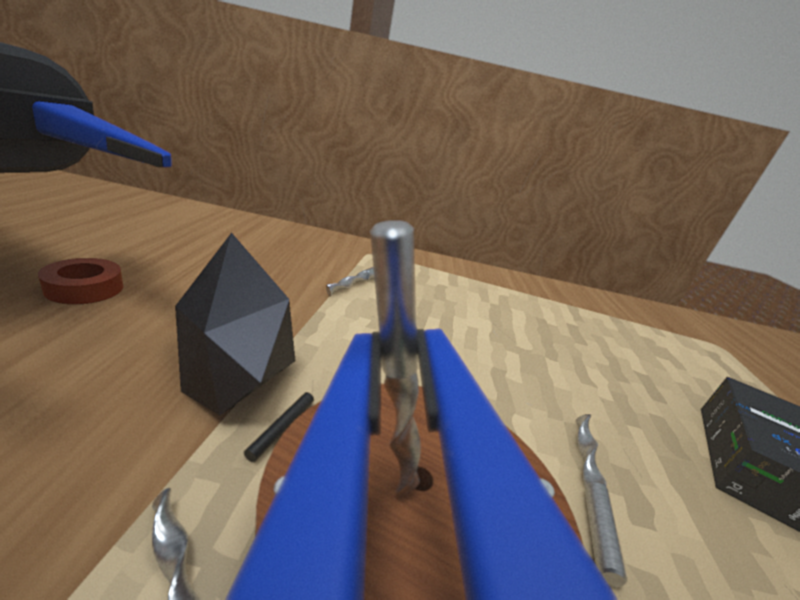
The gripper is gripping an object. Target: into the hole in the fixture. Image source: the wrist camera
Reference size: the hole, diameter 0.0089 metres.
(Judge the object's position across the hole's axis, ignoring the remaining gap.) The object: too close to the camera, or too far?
Too close
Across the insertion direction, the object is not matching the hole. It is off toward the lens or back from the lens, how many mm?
Toward the lens, 6.6 mm.
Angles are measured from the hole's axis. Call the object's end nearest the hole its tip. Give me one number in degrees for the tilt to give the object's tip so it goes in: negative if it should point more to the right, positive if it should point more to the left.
+14°
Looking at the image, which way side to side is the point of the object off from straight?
Right
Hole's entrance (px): (419, 478)
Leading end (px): (407, 486)
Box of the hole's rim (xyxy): [406, 466, 433, 491]
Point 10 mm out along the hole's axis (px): (427, 457)
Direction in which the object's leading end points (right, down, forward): [0.06, 0.88, 0.47]
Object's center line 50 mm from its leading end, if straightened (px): (453, 352)
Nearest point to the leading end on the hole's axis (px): (421, 472)
